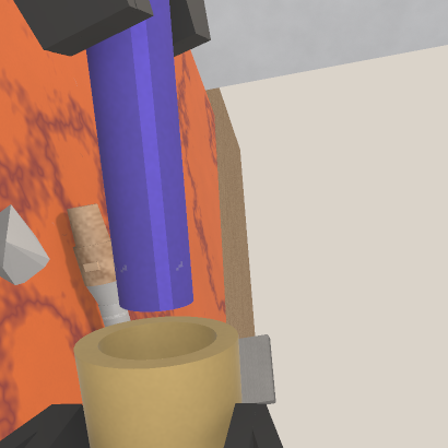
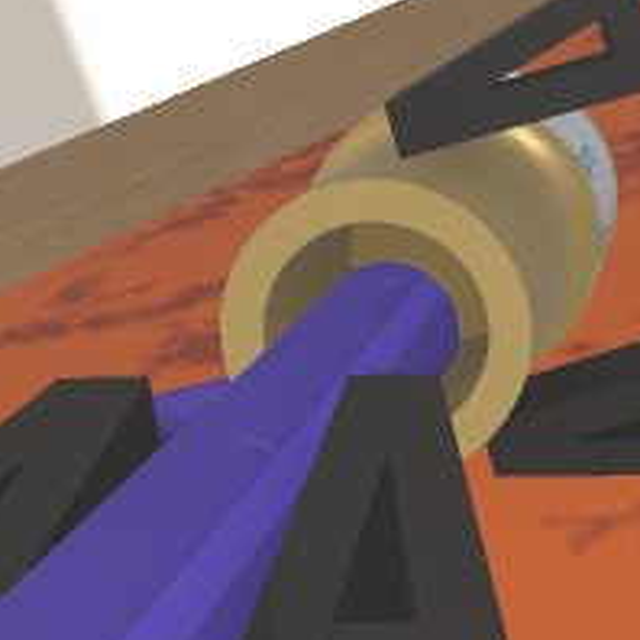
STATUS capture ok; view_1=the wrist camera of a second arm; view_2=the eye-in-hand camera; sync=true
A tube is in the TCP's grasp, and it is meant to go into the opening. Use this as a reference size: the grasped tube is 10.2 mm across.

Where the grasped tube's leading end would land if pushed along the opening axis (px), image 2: (406, 309)
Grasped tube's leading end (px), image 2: (388, 331)
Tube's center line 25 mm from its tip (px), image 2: (300, 440)
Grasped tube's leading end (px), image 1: (157, 301)
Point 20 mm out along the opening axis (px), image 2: (311, 411)
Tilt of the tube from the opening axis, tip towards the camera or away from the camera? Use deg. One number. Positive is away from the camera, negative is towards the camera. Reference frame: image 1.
0
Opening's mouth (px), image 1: (158, 339)
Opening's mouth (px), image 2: (376, 333)
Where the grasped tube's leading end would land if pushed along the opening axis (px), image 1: (161, 345)
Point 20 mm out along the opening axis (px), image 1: (143, 203)
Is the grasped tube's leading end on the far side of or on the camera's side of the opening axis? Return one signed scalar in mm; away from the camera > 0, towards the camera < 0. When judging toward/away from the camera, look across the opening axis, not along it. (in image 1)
-3.0
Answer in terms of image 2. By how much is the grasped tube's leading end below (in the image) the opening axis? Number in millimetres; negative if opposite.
-1.9
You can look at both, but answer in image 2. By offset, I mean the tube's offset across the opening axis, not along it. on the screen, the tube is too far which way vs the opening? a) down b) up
b
